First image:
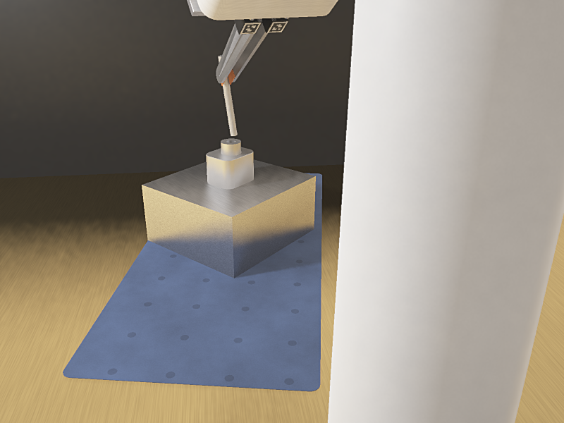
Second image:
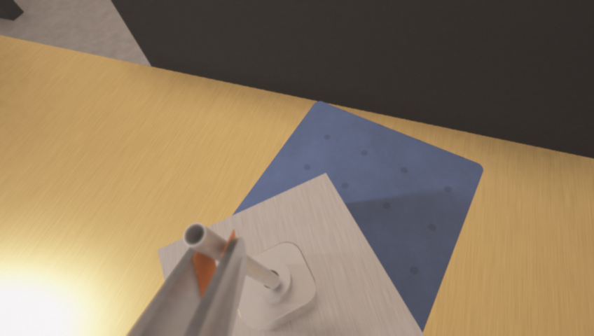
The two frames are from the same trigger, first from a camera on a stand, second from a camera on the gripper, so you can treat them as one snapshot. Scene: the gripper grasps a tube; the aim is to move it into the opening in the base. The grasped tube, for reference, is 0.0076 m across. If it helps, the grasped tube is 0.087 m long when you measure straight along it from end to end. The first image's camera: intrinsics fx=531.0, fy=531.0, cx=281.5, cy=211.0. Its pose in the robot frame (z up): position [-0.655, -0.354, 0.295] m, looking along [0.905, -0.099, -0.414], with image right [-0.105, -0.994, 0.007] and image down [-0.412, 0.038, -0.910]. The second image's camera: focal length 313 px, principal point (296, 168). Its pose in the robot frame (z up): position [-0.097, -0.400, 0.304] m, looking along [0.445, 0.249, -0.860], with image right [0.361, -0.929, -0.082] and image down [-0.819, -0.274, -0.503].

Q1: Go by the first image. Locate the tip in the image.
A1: (233, 134)

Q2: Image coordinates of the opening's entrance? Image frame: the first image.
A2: (230, 141)

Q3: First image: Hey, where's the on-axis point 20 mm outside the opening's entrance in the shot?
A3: (230, 124)

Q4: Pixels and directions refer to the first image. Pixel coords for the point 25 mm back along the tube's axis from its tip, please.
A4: (230, 113)

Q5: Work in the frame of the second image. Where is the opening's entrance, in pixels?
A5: (270, 278)

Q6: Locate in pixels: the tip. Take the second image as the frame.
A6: (273, 281)

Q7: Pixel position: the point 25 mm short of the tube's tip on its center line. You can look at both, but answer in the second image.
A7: (258, 272)

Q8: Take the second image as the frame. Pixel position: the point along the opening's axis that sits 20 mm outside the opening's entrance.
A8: (264, 271)

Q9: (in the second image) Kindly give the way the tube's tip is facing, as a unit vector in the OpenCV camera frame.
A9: [0.21, 0.47, 0.85]

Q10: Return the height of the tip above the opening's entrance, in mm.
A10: 8.1 mm

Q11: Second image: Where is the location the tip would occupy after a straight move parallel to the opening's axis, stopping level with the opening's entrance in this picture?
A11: (275, 283)

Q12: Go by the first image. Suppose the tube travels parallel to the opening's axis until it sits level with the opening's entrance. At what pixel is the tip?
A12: (234, 141)

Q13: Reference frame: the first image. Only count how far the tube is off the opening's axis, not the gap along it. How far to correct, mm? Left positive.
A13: 3.8 mm

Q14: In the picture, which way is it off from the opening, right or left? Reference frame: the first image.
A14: right

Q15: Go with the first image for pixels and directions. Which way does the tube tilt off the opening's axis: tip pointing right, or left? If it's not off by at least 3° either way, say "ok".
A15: Right

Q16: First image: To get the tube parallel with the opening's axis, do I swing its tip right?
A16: No

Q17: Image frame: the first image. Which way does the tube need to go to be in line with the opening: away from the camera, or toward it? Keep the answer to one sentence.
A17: It needs to go away from the camera.

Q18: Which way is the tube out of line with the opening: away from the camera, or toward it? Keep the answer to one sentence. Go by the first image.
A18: It is out of line toward the camera.

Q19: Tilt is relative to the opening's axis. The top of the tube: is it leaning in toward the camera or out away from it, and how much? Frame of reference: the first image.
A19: In toward the camera, 4.1 degrees

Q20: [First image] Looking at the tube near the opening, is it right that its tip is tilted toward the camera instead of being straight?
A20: No
